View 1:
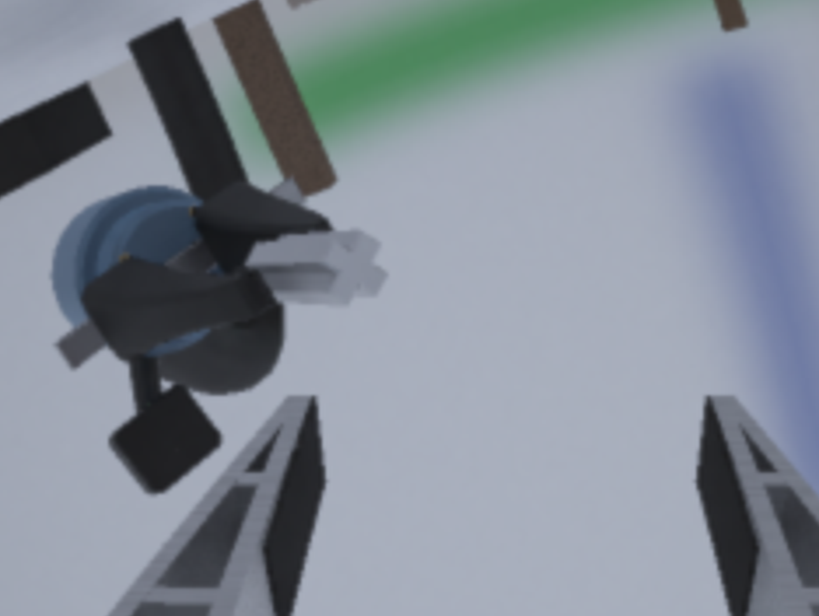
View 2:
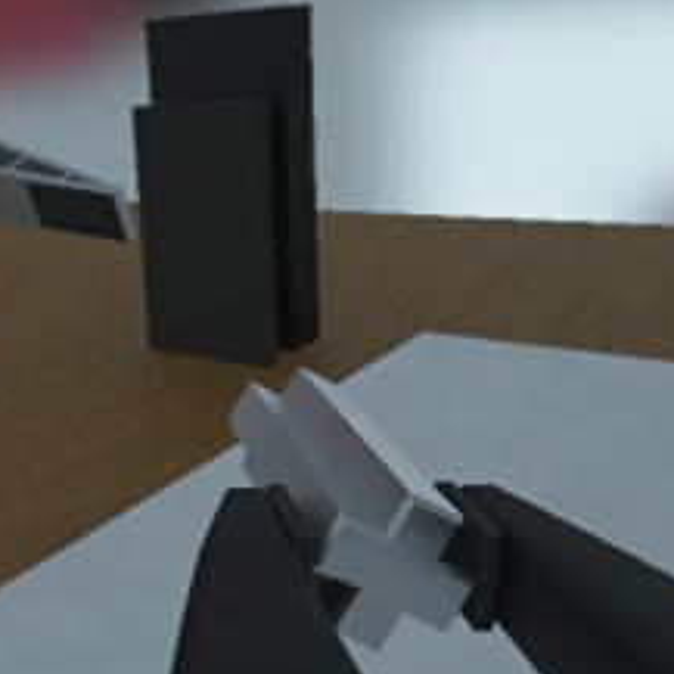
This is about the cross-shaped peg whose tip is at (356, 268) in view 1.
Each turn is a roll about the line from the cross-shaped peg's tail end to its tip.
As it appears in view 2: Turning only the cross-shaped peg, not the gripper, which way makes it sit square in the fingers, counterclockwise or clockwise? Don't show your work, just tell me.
counterclockwise

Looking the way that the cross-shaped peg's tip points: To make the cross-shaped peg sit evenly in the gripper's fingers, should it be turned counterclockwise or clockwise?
counterclockwise

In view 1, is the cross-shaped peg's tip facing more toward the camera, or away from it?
toward

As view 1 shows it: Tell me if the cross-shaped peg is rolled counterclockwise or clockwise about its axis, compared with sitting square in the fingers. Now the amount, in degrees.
counterclockwise, 28°
